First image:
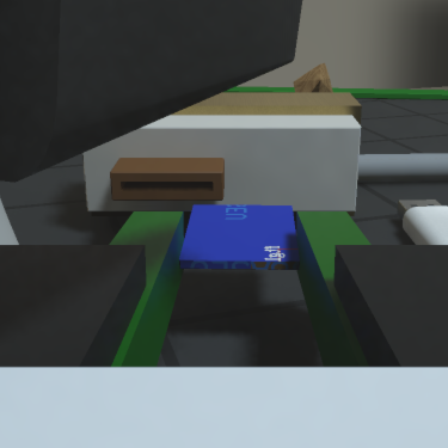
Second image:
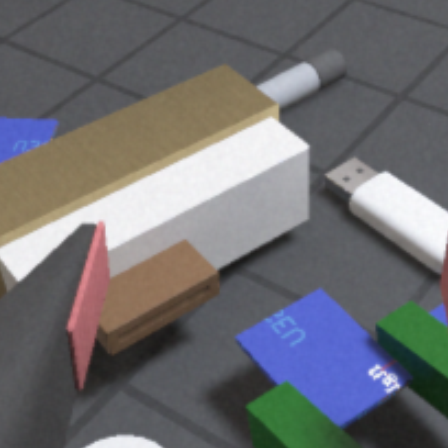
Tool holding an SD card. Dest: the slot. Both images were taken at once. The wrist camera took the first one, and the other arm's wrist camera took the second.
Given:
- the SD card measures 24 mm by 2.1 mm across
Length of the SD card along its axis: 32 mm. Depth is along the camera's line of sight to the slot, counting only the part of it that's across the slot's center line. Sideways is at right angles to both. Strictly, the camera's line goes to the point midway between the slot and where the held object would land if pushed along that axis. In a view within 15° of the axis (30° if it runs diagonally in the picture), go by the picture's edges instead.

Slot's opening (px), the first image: (166, 186)
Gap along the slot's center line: 16.0 mm
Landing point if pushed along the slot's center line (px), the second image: (237, 274)
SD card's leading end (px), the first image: (242, 208)
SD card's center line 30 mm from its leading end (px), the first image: (239, 260)
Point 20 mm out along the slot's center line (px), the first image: (158, 211)
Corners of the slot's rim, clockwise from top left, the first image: (120, 181), (212, 181), (213, 191), (121, 191)
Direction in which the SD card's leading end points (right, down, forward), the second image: [-0.59, -0.55, 0.60]
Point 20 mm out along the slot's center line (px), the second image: (215, 367)
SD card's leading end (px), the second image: (278, 314)
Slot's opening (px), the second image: (165, 313)
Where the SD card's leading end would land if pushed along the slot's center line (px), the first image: (242, 188)
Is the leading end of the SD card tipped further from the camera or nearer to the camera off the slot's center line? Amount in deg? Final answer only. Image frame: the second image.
0 degrees
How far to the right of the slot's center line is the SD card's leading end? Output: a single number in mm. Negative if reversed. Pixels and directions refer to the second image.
+18.1
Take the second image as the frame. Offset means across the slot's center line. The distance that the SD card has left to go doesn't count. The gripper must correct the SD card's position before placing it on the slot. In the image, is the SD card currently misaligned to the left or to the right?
To the right
